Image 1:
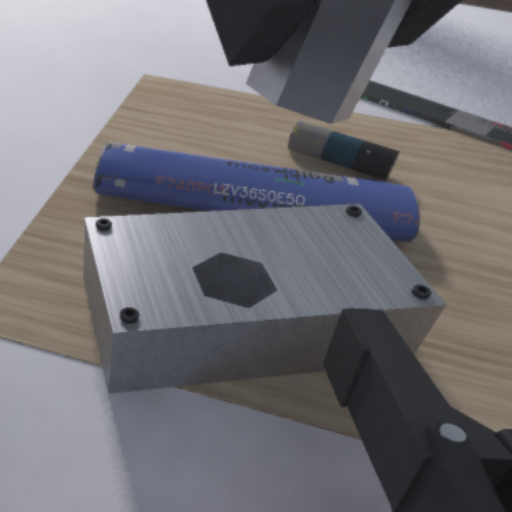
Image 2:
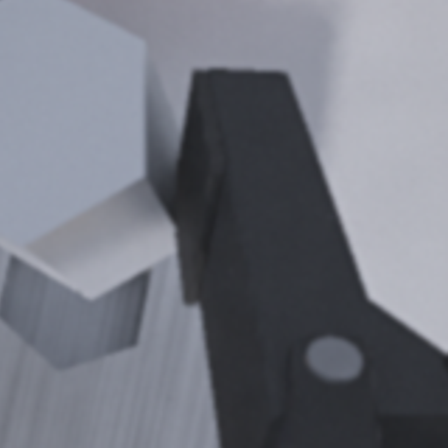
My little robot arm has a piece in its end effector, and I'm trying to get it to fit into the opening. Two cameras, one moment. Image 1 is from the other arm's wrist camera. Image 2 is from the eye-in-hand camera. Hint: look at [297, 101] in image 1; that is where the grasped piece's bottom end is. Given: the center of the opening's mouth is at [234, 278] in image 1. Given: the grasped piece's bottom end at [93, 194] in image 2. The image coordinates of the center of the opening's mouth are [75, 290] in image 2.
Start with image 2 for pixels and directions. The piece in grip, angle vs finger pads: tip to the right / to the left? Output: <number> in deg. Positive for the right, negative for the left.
+15
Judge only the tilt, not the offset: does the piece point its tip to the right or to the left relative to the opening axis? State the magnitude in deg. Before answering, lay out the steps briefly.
Tip at [93, 194]
30 mm back along its center line: [46, 136]
If it were straight, that would be at [116, 129]
The difference has a component of 69.3 px to the left
At about 10.01 px/mm, that's 69.3 / 10.01 = 6.9 mm
Its rear end leans asin(6.9 / 30) = 13° that way, so its tip points to the right
So: right, 13°
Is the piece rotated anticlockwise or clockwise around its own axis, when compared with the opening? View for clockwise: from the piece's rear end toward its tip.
anticlockwise
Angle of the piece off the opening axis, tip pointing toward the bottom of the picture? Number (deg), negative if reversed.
-1
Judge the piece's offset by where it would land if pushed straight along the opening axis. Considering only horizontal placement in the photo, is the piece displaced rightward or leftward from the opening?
It's displaced leftward.
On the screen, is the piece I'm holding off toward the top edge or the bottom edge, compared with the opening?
top
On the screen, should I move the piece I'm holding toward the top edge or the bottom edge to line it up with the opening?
bottom
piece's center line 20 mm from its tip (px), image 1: [341, 5]
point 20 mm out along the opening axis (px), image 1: [249, 223]
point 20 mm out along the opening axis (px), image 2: [84, 270]
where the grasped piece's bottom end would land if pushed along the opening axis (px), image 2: [66, 270]
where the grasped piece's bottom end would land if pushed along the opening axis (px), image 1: [243, 284]
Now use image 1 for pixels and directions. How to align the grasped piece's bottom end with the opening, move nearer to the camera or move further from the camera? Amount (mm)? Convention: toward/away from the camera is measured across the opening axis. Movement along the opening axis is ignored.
further, 1.6 mm
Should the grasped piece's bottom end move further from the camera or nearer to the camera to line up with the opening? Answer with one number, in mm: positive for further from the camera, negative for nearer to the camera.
+1.6
